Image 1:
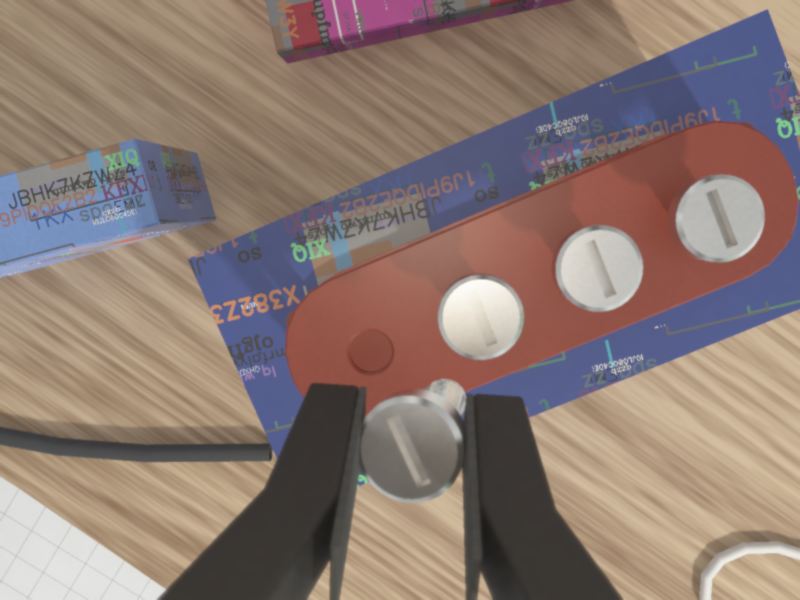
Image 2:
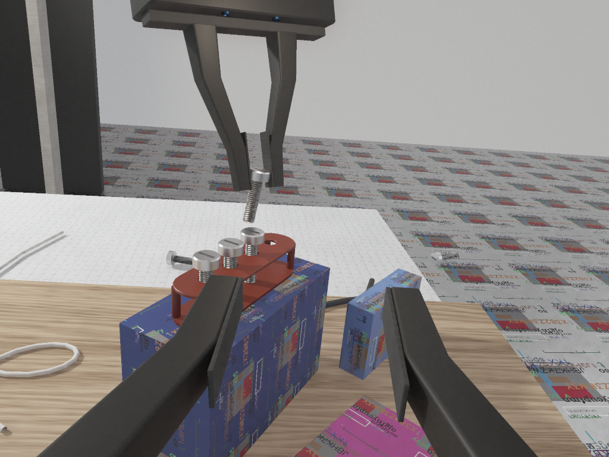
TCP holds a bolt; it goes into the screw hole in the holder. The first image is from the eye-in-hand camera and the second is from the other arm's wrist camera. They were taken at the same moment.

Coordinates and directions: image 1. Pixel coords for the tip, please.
(445, 400)
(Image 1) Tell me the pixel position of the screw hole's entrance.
(370, 352)
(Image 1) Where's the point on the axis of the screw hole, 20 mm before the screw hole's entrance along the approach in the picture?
(362, 372)
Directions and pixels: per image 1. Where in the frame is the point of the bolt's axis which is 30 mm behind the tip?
(414, 442)
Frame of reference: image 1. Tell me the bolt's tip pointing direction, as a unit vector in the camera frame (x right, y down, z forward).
[0.20, -0.09, 0.98]
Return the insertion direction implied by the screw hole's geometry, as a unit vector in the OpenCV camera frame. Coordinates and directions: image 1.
[0.03, -0.11, 0.99]
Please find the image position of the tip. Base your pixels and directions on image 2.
(248, 221)
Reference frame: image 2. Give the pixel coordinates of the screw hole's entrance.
(270, 241)
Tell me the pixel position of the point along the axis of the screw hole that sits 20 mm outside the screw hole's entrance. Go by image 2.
(272, 213)
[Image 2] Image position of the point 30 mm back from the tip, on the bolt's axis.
(257, 176)
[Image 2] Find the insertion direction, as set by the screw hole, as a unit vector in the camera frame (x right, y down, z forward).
[-0.09, 0.93, 0.37]
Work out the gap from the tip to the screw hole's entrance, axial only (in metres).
0.0151 m
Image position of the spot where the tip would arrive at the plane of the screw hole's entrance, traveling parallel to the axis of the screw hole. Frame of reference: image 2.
(247, 242)
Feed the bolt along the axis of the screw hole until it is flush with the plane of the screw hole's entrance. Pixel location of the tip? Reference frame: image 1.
(443, 382)
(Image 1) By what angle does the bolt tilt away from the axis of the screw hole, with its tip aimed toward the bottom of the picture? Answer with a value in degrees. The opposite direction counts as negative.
1
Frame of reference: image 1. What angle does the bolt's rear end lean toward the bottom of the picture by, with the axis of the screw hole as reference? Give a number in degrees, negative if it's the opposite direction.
-1
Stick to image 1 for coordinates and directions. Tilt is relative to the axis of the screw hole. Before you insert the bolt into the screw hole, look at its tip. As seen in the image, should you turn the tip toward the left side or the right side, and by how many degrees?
The left side, 9 degrees
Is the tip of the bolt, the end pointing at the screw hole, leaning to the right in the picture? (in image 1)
Yes
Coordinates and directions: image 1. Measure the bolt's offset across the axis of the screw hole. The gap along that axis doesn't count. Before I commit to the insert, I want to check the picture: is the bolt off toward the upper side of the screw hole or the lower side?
It's off toward the lower side in the picture.
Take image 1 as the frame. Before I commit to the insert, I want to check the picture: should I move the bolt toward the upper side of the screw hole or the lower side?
Move it toward the upper side in the picture.
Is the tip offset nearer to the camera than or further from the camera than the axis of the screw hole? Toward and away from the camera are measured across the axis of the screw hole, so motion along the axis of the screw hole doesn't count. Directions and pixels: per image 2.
nearer
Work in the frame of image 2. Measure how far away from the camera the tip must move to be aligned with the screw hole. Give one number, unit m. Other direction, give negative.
0.0033
